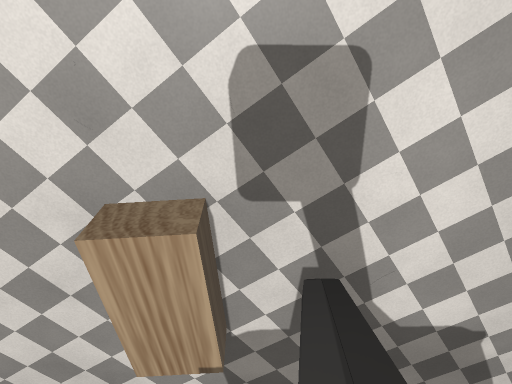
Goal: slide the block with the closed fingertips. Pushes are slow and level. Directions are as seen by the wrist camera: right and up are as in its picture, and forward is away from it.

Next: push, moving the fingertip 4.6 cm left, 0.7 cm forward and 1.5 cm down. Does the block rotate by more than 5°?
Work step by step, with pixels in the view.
The push goes from [319, 286] to [196, 318].
In the view, it goes mostly left.
The center of mass is at [168, 294].
The push's line passes below the center of mass.
Pushing left, below the center of mass, turns it clockwise.
Answer: Yes.

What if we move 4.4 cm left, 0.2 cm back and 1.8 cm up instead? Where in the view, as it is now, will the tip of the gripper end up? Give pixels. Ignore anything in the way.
[197, 238]

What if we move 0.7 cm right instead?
[337, 286]
